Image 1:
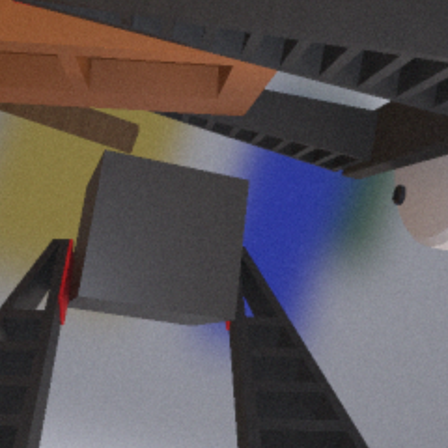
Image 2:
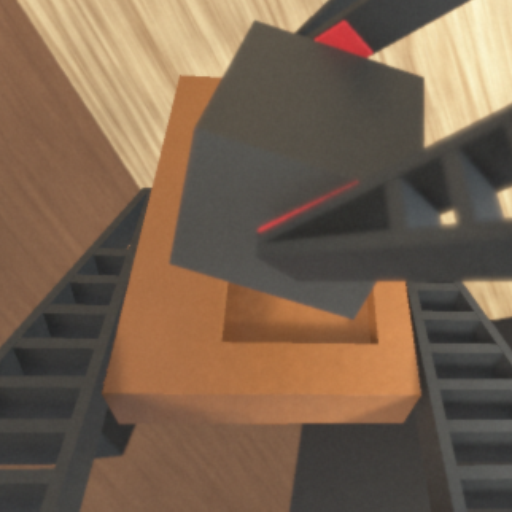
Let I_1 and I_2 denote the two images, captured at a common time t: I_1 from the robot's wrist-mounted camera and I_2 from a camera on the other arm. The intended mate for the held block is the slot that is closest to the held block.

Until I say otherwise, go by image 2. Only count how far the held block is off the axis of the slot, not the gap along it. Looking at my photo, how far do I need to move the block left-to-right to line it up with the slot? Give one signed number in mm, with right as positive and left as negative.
+4.0 mm

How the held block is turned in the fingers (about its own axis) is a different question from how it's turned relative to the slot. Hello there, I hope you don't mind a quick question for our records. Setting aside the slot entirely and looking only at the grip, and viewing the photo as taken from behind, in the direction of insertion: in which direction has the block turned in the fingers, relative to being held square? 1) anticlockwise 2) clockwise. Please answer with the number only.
2

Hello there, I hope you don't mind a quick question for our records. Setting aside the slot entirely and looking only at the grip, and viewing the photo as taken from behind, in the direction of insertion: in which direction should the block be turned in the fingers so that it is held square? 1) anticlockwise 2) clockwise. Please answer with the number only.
1

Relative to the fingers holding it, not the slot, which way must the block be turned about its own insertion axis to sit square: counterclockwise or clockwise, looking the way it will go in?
Counterclockwise

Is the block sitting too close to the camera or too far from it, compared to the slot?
Too close

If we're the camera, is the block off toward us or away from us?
toward us

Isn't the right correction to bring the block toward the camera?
No

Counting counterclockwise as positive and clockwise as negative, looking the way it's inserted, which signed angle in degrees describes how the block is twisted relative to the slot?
-11°

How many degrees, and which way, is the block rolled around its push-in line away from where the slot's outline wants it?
11° clockwise.

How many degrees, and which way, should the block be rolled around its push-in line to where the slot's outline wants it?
11° counterclockwise.

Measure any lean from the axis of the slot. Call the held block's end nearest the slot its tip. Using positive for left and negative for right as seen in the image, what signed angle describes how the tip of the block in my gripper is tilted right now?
11°

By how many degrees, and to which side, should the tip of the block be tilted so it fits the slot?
11° to the right

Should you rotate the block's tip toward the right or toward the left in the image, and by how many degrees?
Toward the right, 11°

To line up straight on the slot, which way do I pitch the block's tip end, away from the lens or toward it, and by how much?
Away from the lens, 7°
